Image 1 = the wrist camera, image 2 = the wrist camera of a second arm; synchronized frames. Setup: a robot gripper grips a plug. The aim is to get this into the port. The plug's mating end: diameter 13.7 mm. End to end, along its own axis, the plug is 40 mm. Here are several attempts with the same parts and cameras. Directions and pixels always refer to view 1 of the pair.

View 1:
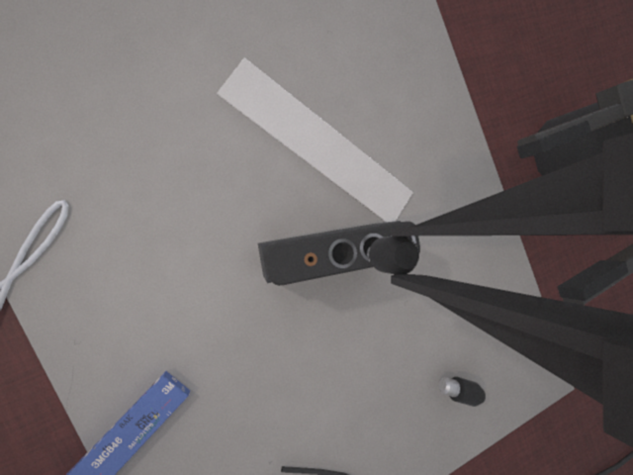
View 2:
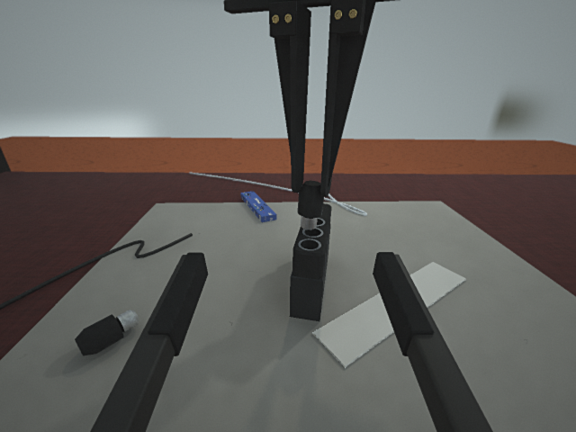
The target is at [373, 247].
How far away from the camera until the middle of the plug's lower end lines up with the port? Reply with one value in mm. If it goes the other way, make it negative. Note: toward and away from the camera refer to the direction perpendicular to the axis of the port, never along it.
-1

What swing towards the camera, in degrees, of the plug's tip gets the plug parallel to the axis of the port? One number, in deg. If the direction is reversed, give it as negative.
2
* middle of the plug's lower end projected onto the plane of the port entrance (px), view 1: [374, 254]
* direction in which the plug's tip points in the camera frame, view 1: [-0.20, 0.04, 0.98]

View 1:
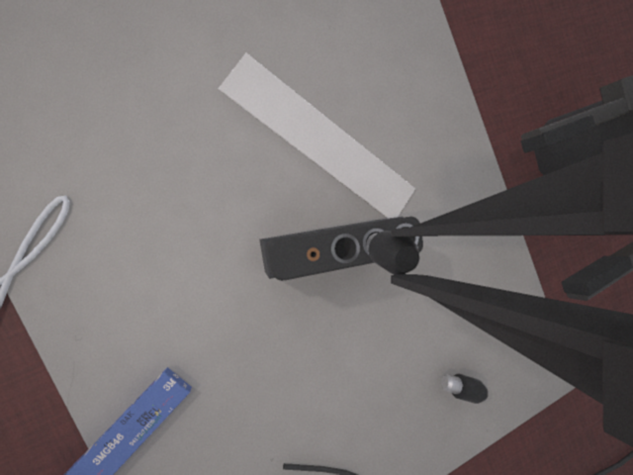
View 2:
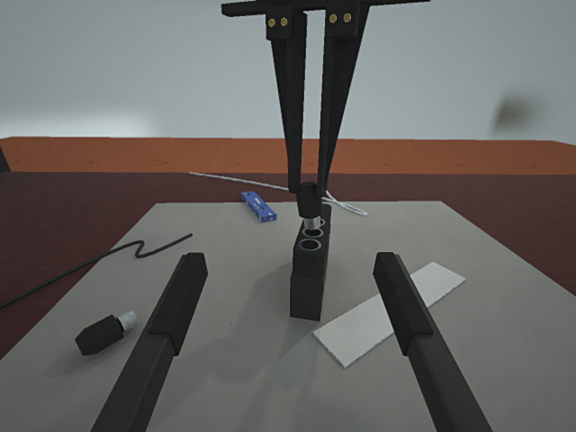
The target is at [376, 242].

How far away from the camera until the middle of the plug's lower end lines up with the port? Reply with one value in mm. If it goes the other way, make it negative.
2
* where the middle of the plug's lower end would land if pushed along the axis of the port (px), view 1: [373, 243]
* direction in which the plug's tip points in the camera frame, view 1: [-0.22, -0.18, 0.96]

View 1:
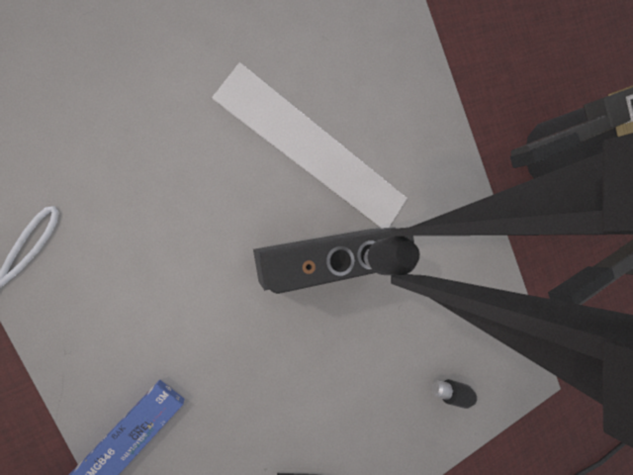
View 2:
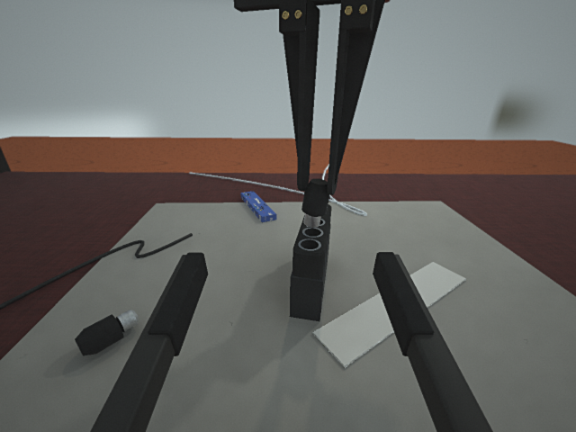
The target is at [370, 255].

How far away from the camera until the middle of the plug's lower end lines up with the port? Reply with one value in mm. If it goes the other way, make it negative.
1
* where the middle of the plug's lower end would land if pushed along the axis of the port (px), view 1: [369, 258]
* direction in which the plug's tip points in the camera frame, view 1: [-0.26, 0.12, 0.96]

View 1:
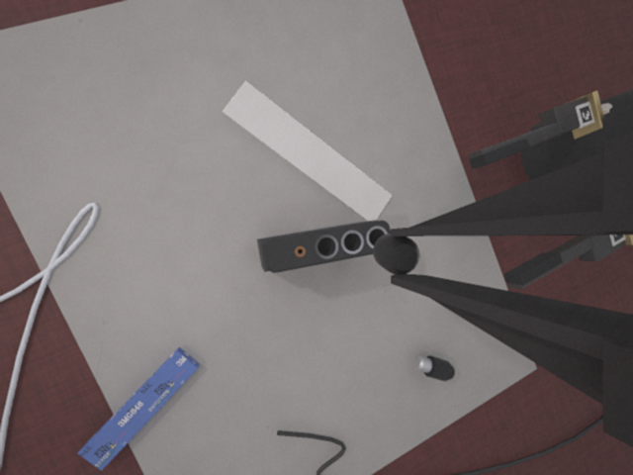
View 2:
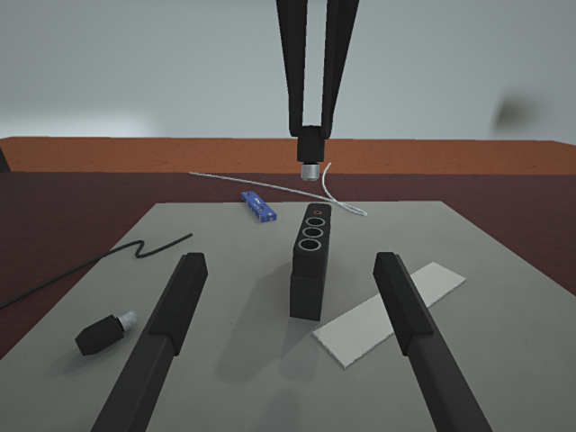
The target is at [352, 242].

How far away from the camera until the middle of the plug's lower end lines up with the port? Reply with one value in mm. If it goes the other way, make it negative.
-4

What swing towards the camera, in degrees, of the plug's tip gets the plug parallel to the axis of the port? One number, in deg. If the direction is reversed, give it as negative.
11
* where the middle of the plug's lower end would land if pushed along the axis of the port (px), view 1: [357, 246]
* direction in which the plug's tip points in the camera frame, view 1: [-0.03, -0.07, 1.00]

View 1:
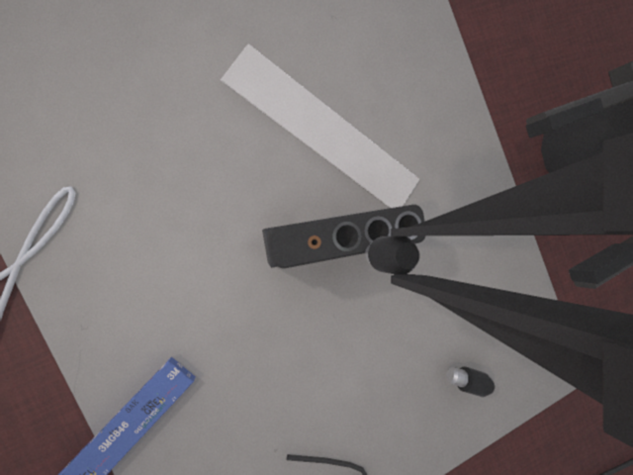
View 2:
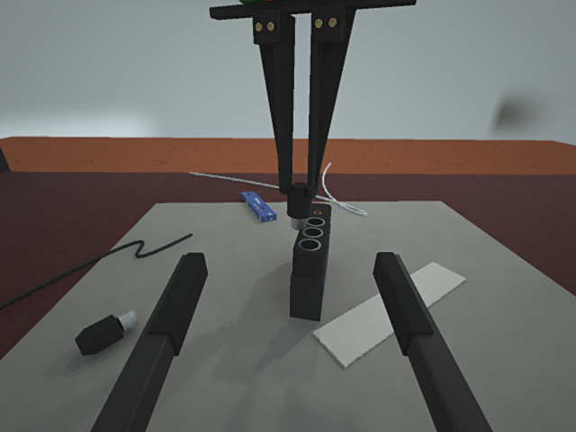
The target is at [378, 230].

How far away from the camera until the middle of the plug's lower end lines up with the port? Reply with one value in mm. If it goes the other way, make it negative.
2

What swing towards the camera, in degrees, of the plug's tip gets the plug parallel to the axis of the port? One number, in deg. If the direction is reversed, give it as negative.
-2
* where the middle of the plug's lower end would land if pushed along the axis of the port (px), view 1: [374, 253]
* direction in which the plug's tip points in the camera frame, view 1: [-0.24, 0.03, 0.97]
